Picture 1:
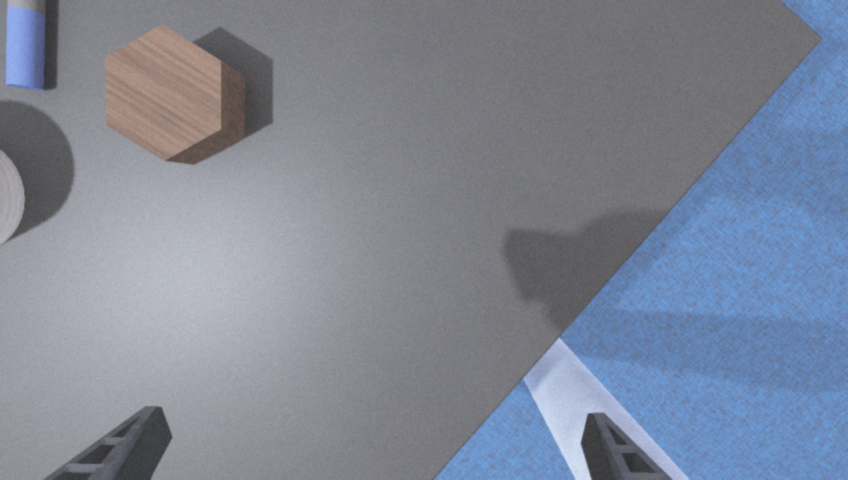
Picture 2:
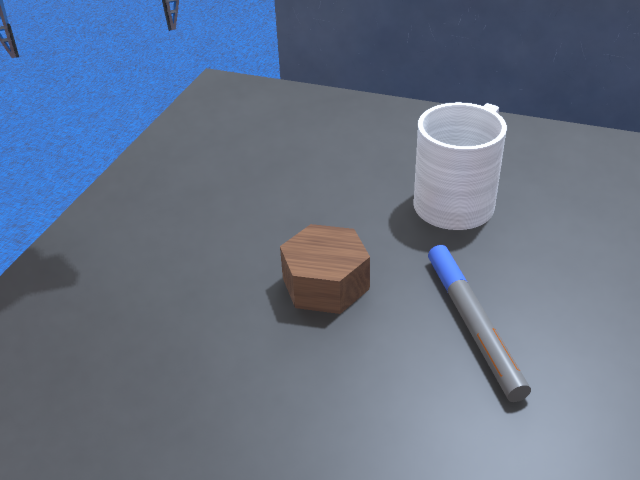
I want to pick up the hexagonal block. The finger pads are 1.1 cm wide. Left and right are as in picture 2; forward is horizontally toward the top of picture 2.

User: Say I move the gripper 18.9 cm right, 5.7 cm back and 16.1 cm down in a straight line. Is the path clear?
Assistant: No.
